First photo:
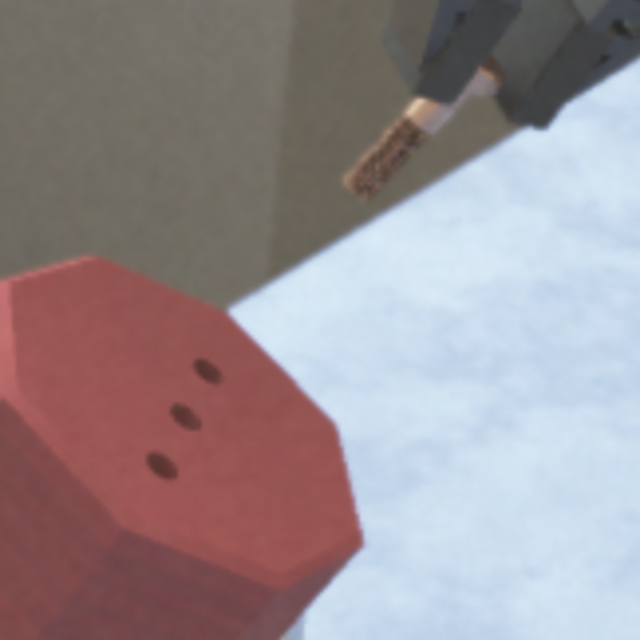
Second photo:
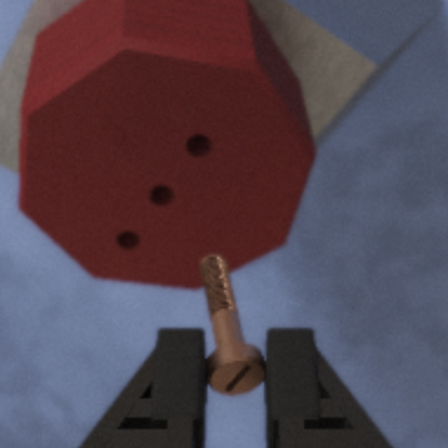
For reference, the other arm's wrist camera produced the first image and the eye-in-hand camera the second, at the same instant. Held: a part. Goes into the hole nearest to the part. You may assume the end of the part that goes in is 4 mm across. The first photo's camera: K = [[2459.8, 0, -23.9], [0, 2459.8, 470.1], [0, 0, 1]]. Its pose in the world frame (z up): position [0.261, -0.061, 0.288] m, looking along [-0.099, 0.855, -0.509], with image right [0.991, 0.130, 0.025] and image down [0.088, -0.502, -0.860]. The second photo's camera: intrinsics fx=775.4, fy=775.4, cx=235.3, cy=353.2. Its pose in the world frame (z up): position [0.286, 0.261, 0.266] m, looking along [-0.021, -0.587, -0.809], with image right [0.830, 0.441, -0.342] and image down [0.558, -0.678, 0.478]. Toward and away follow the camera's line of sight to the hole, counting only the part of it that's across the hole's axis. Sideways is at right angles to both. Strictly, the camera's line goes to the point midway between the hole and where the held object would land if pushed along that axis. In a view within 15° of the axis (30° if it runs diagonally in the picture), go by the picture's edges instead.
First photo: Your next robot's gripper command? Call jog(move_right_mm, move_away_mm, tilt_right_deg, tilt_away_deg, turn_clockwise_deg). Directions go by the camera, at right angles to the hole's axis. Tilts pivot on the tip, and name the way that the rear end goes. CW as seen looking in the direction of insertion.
jog(-0.4, -0.9, -5, -3, 0)
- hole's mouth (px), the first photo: [207, 371]
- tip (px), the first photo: [357, 188]
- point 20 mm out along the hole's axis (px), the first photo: [300, 254]
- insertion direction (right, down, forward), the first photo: [-0.49, 0.67, 0.56]
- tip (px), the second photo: [212, 264]
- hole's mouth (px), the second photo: [198, 146]
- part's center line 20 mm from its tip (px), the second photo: [236, 371]
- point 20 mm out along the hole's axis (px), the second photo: [203, 220]
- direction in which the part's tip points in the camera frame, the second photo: [-0.16, -0.74, 0.65]
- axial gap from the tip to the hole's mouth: 30.6 mm
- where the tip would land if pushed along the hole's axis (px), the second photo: [204, 143]
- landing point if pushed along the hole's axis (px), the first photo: [212, 370]

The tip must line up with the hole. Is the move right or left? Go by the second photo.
left
